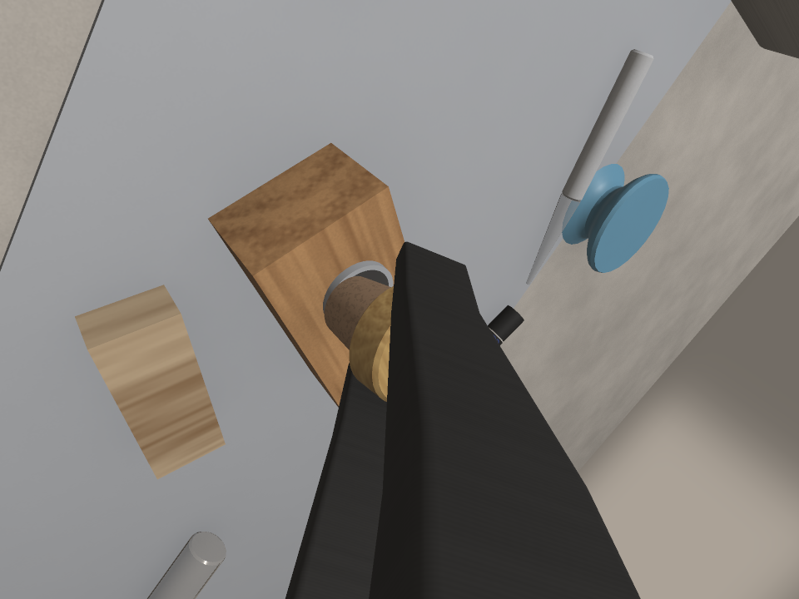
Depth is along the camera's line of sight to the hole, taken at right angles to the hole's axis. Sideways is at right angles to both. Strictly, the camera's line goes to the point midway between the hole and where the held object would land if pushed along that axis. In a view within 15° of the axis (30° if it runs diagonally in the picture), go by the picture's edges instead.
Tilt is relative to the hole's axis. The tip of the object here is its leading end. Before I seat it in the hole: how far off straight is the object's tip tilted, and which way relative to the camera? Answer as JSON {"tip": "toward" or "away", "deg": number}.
{"tip": "away", "deg": 5}

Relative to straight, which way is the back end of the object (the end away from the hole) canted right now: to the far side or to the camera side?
Camera side

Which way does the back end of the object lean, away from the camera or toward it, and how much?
Toward the camera, 5 degrees.

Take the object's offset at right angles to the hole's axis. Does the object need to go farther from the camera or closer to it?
Farther from the camera, by 16.6 mm.

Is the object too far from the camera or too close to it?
Too close to the camera, by 16.6 mm.

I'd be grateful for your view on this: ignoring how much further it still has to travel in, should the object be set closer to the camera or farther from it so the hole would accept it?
farther

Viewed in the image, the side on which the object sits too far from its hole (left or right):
Left

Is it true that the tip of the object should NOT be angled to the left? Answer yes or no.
yes

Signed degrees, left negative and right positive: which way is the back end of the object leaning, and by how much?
+10°

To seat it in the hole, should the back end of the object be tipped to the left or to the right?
left
